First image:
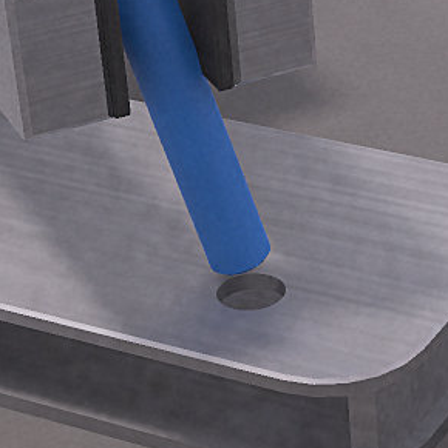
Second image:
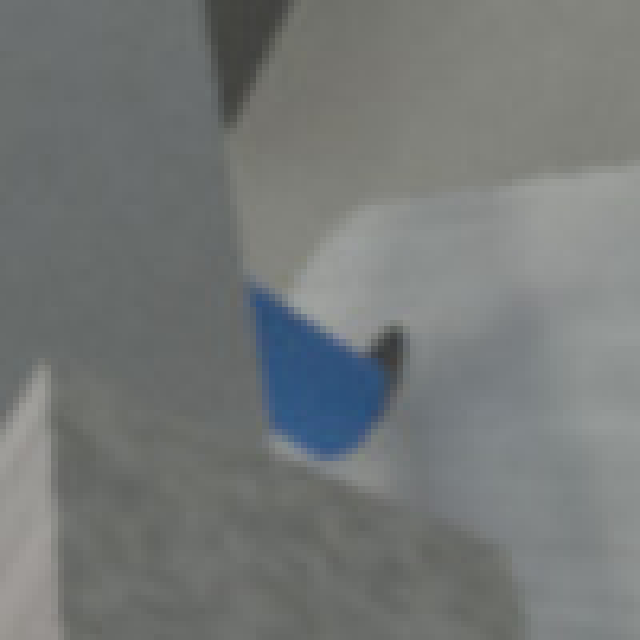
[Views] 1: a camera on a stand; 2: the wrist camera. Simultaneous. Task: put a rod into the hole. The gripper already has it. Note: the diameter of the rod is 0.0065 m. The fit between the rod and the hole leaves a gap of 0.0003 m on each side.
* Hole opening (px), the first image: [251, 291]
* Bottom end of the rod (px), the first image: [241, 259]
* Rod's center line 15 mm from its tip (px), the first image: [193, 136]
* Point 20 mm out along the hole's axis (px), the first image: [234, 116]
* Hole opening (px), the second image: [376, 381]
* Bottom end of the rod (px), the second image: [351, 415]
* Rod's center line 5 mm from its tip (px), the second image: [287, 373]
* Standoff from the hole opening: 0.0017 m
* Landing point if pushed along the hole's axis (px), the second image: [378, 426]
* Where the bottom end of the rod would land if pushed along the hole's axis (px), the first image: [243, 273]
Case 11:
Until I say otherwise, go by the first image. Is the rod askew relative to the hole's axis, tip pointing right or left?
Right
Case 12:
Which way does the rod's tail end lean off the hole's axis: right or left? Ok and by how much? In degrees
14° left
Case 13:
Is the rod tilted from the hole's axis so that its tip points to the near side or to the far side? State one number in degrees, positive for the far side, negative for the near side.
0
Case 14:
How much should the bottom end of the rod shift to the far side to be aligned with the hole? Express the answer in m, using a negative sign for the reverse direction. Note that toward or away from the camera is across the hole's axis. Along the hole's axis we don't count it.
-0.0037
